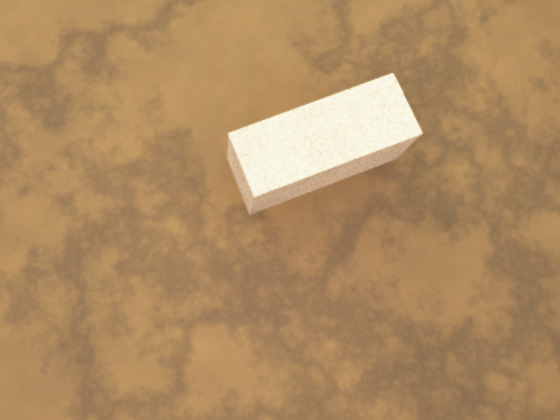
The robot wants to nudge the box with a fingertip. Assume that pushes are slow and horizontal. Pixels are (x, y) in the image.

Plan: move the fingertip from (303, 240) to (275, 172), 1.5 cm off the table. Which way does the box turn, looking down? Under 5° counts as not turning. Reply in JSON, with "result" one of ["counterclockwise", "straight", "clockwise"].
{"result": "clockwise"}
